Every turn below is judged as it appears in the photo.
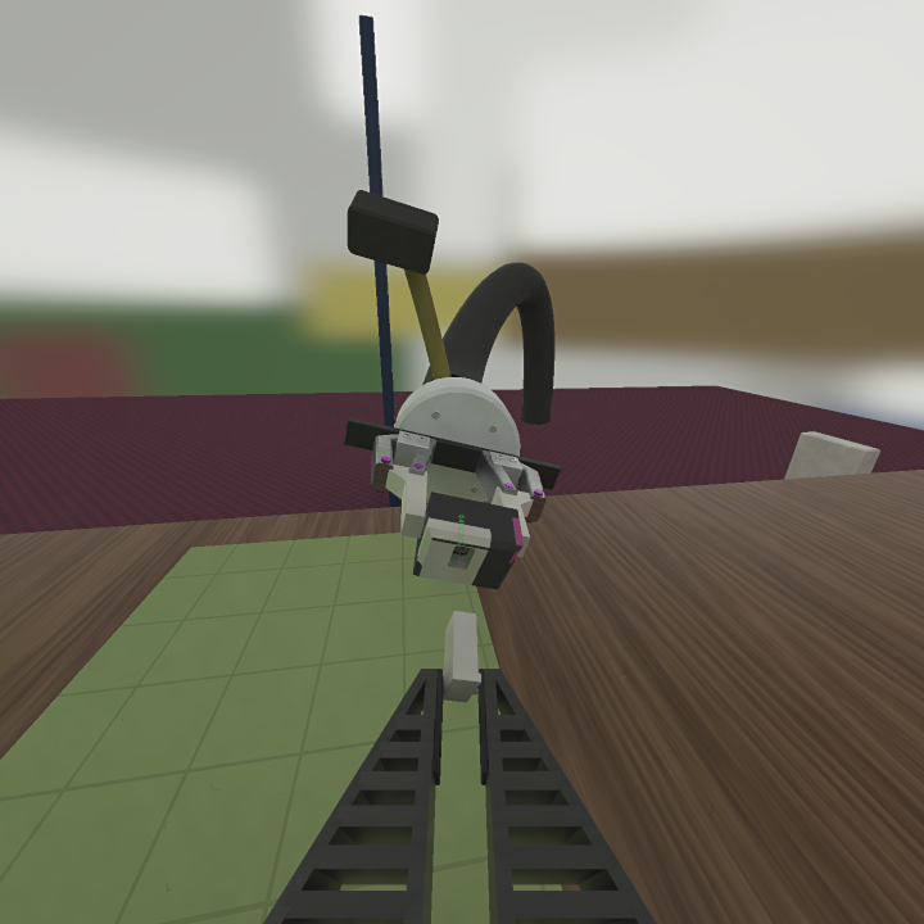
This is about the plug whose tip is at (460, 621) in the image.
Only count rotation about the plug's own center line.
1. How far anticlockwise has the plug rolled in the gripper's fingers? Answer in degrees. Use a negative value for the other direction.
-15
